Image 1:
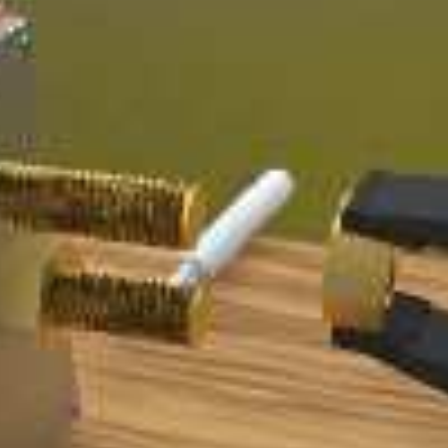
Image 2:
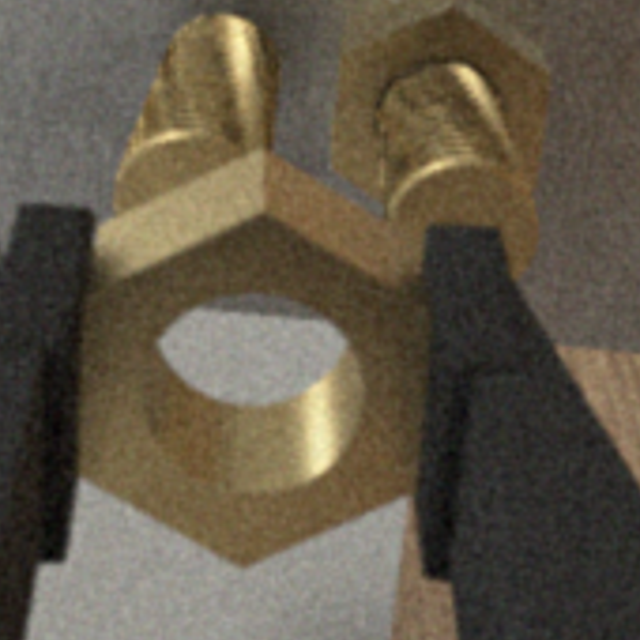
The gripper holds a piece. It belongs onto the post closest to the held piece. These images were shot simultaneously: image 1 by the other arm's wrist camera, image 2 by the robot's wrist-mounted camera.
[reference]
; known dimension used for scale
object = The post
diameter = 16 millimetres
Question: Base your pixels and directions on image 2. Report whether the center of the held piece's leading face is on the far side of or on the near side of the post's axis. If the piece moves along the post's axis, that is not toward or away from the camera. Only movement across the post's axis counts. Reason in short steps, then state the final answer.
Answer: Image 2: leading end at (252, 315), post at (188, 205)
Image 1: leading end at (334, 258), post at (195, 218)
Let g be the gap along the axis, d the offset away from image 2's camera, and s the offset to the right in image 2
s ≈ 7.6 mm
In image 2 it looks 7.5 mm out along the axis: 0.36 g + 0.93 d - 0.06 s = 7.5
In image 1 it looks 32.1 mm out along the axis: 0.96 g - 0.25 d + 0.13 s = 32.1
Solving: g = 31.5 mm, d = -3.6 mm
So: Near side
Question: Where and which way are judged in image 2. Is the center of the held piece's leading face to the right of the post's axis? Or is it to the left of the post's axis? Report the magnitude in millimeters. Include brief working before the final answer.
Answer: Leading end at (252, 315), post at (188, 205)
Gap along the axis ≈ 31.5 mm
Pushed straight on, it lands at (268, 185)
Its miss has a component of 75.5 px right
Scale that way ≈ 9.87 px/mm
Offset = 75.5 / 9.87 = 7.6 mm
So: Right, 7.6 mm
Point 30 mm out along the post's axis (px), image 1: (325, 234)
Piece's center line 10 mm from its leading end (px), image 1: (377, 266)
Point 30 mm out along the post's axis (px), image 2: (156, 330)
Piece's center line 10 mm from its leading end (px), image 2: (252, 372)
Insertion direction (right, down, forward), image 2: [0.04, -0.23, 0.97]
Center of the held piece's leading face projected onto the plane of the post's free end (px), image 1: (201, 241)
